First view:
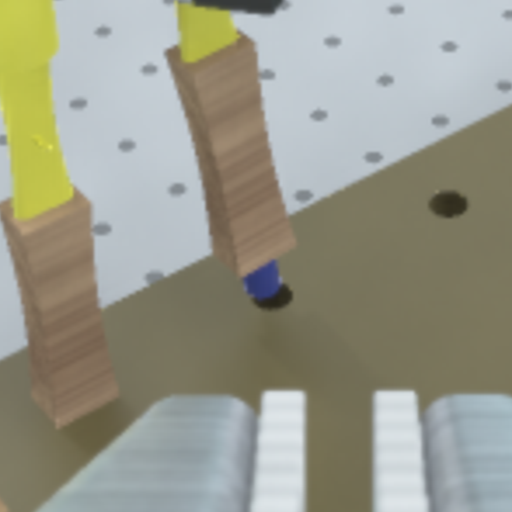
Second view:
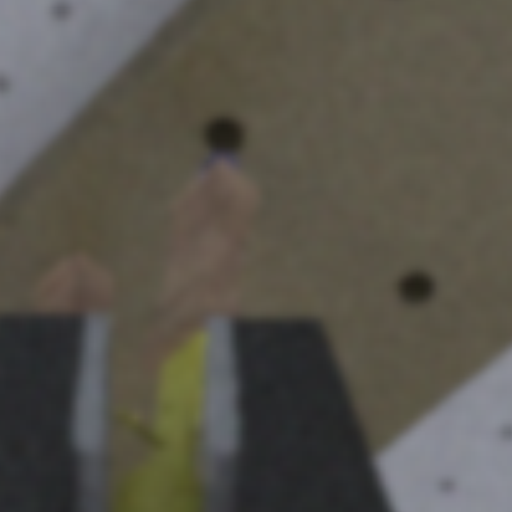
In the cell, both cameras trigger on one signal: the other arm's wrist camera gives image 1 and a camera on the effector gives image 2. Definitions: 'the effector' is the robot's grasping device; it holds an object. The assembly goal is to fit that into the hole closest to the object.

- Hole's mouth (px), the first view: (271, 295)
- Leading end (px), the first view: (263, 287)
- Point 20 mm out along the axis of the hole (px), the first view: (260, 145)
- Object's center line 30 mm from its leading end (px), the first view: (210, 48)
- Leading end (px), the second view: (221, 167)
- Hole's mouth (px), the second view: (224, 137)
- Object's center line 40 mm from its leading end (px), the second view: (175, 434)
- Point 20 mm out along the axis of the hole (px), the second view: (229, 251)
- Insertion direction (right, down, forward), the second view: [-0.01, -0.57, 0.82]
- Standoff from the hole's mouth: 2.8 mm
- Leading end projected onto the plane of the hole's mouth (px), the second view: (221, 153)
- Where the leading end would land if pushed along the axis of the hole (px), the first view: (264, 307)
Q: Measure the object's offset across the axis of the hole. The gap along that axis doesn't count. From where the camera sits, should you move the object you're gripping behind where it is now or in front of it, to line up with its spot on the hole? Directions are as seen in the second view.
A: In front
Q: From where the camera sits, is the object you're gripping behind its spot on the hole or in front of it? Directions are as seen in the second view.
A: Behind
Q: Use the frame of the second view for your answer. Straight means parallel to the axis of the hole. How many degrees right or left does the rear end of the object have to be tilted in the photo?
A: 6° right.
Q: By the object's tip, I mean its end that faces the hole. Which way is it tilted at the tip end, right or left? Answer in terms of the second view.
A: right
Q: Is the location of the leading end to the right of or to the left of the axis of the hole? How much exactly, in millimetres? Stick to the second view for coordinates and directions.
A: Left, 0.4 mm
